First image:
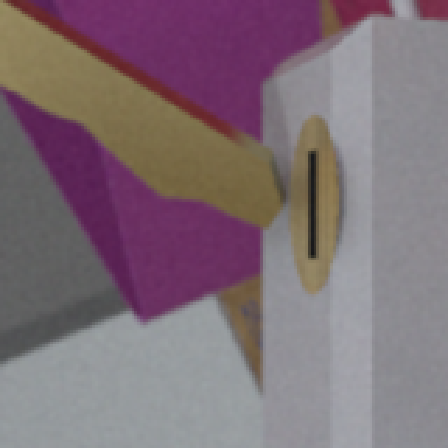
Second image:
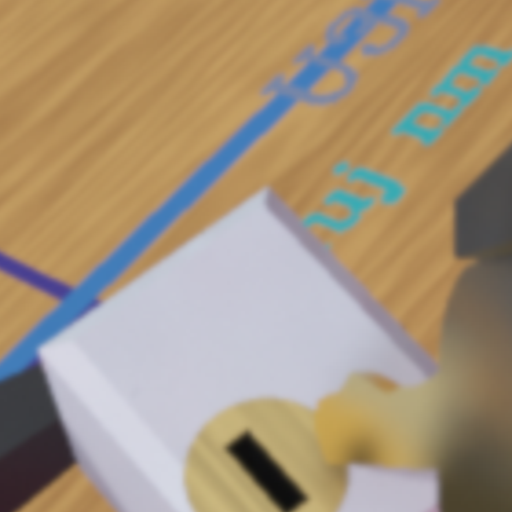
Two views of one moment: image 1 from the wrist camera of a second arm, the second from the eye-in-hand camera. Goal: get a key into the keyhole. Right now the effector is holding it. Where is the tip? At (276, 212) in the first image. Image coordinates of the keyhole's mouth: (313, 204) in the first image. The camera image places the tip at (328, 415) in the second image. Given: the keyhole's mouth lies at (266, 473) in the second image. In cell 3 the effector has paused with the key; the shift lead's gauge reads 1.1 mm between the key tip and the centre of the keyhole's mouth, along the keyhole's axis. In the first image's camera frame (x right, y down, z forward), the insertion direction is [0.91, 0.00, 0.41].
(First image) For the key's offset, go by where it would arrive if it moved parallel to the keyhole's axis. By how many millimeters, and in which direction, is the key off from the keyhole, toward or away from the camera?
7 mm away from the camera
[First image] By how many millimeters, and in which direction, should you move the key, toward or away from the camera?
7 mm toward the camera
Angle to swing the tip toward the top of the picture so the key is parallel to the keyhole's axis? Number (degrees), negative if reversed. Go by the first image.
30.1
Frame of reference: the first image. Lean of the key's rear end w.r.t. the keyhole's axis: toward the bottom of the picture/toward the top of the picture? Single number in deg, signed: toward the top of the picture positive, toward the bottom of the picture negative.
30.1
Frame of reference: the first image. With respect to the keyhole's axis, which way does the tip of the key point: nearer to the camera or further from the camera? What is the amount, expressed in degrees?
3.1° nearer
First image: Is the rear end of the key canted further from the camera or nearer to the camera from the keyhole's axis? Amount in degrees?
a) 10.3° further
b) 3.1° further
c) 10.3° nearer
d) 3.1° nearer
b
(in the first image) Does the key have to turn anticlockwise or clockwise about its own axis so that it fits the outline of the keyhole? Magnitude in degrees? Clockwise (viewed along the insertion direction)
37.4° anticlockwise
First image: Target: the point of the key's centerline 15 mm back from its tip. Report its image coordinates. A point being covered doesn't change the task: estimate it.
(112, 113)
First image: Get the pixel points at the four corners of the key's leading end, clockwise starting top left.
(286, 194), (282, 208), (267, 229), (271, 215)
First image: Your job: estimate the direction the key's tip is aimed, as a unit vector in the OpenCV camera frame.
[0.80, 0.50, 0.33]
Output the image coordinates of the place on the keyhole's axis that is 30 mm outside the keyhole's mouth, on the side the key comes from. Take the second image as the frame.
(250, 316)
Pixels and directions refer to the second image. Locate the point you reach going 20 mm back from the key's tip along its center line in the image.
(417, 415)
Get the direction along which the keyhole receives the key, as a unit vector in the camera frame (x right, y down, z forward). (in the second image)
[-0.06, 0.43, 0.90]
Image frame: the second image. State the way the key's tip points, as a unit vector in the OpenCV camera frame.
[-0.41, 0.04, 0.91]
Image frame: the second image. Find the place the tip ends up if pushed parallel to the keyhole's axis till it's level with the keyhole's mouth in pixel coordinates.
(328, 420)
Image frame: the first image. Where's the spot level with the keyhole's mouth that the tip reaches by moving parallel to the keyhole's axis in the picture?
(289, 212)
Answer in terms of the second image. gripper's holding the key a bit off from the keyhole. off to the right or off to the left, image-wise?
to the right
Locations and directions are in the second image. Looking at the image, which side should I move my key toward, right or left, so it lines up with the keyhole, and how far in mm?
Left, 5 mm
